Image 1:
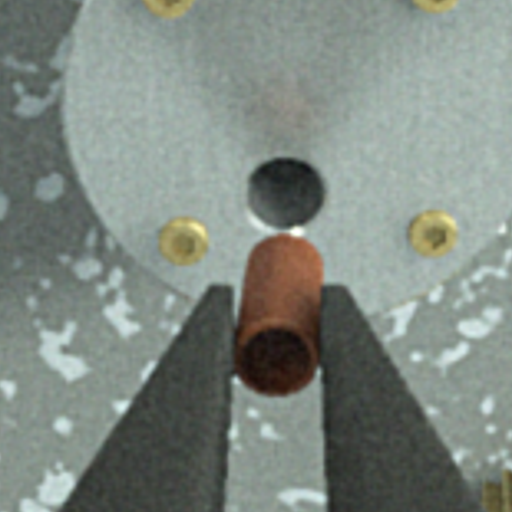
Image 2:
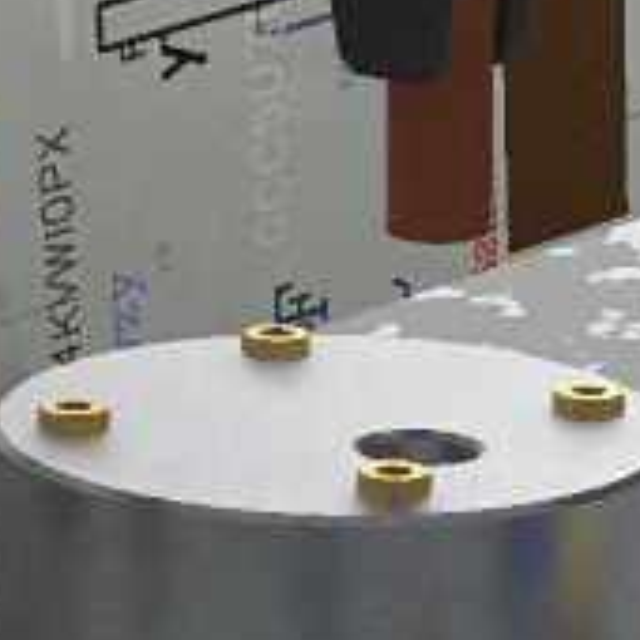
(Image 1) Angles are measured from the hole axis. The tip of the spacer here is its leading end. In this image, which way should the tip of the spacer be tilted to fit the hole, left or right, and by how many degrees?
Left, 2 degrees

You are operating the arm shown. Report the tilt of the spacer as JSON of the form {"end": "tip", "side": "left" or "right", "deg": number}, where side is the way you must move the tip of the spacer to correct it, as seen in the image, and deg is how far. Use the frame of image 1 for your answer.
{"end": "tip", "side": "left", "deg": 2}

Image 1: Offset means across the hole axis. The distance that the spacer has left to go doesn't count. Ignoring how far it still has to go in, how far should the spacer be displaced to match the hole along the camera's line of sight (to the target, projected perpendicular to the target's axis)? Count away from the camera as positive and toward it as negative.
-1.2 mm
